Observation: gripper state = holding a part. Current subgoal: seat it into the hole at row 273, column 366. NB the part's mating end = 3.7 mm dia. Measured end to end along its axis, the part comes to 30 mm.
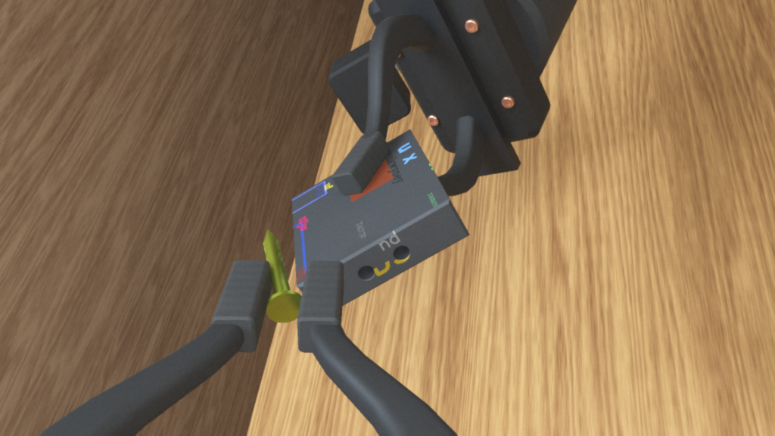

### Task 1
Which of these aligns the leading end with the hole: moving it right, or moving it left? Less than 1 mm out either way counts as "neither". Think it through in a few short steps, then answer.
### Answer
Leading end at [268, 230], hole at [366, 273]
Gap along the axis ≈ 4.5 mm
Pushed straight in, it lands at [268, 221]
Its miss has a component of 91.0 px left
Scale that way ≈ 3.8 px/mm
Offset = 91.0 / 3.8 = 23.9 mm
=> right
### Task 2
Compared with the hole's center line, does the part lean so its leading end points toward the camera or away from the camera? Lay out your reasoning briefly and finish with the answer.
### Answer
If it were straight, the part would be seen about 29° from end-on
It's seen about 34° from end-on
Its tail end leans 34 - 29 = 5° away from the camera, so its leading end points toward the camera
=> toward
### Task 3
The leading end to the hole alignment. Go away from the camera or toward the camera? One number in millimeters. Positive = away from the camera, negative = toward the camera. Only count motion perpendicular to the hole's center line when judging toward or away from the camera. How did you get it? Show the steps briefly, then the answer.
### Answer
Leading end at [268, 230], hole at [366, 273]
Gap along the axis ≈ 4.5 mm
Pushed straight in, it lands at [268, 221]
Its miss has a component of 63.2 px toward the camera
Scale that way ≈ 3.26 px/mm
Offset = 63.2 / 3.26 = 19.4 mm
=> 19.4
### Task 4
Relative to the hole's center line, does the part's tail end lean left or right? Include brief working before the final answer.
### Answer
Leading end at [268, 230]
20 mm back along its center line: [279, 279]
If it were straight, that would be at [267, 273]
The difference has a component of 10.7 px right
At about 4.57 px/mm, that's 10.7 / 4.57 = 2.3 mm
Its tail end leans asin(2.3 / 20) = 7° that way, so its leading end points left
=> right
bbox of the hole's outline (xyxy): [358, 266, 374, 280]
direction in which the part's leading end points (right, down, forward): [-0.27, -0.53, 0.80]
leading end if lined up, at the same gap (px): [368, 282]
